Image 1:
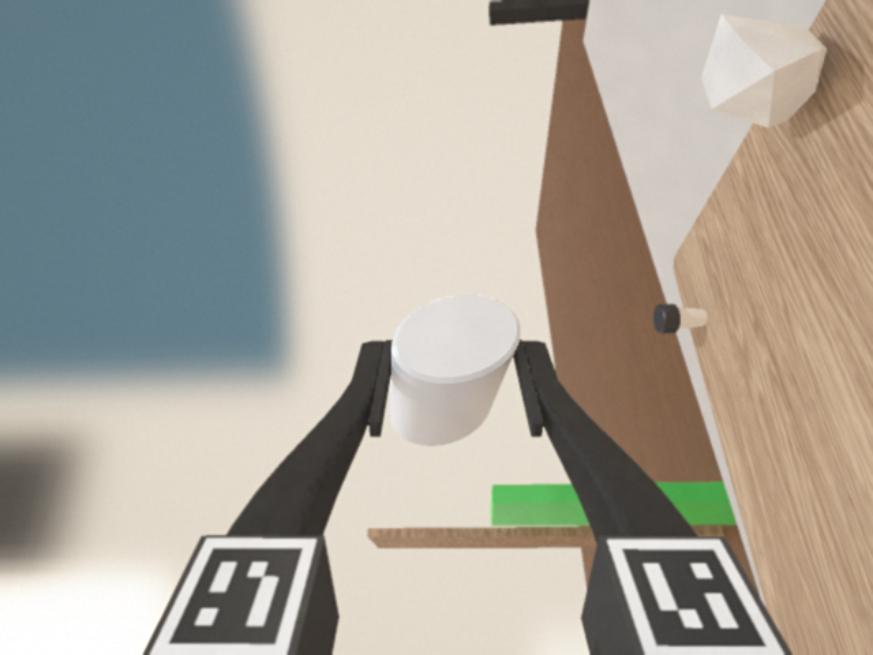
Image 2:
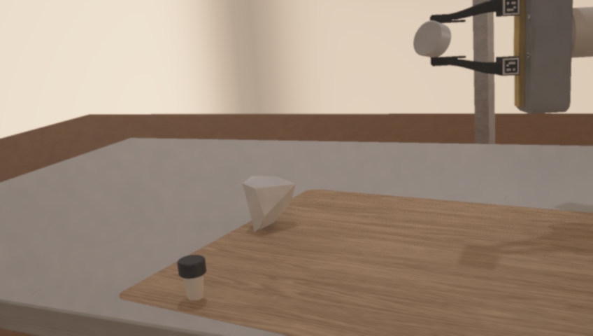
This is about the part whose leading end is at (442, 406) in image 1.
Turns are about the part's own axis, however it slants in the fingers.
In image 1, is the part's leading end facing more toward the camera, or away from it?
Away
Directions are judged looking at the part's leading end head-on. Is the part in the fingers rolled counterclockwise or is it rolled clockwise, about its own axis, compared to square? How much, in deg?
Clockwise, 27 degrees
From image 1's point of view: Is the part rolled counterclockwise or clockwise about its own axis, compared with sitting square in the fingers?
Counterclockwise
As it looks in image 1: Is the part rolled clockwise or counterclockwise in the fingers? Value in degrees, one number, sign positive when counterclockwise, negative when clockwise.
27
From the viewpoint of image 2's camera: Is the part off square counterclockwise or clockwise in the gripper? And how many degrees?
Clockwise, 27 degrees
